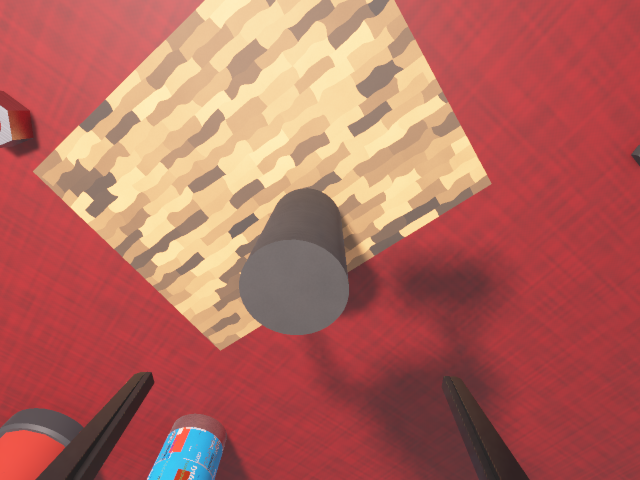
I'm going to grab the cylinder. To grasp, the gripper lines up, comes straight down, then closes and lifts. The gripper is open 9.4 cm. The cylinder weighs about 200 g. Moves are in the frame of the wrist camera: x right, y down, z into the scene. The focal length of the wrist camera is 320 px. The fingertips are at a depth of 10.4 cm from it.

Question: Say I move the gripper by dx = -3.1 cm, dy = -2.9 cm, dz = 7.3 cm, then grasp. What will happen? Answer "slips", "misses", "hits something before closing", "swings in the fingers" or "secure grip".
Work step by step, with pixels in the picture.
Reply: Open fingertips: (166, 269) and (334, 270)
Their height above the table: 7.6 cm
Way in: a finger hits the cylinder at (338, 288).
Answer: hits something before closing
